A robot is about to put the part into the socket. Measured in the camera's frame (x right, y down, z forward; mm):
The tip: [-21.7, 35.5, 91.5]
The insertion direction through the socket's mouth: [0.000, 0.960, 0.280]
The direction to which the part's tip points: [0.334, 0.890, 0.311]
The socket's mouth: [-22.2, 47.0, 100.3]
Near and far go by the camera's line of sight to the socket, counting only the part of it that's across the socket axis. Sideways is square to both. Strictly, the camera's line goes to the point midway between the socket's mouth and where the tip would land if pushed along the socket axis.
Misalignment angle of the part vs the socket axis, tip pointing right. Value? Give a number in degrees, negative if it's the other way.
20
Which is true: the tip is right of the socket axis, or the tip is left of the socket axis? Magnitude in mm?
0.8 mm left
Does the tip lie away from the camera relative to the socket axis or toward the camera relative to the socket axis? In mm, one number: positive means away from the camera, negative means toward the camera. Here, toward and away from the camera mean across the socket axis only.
-5.1
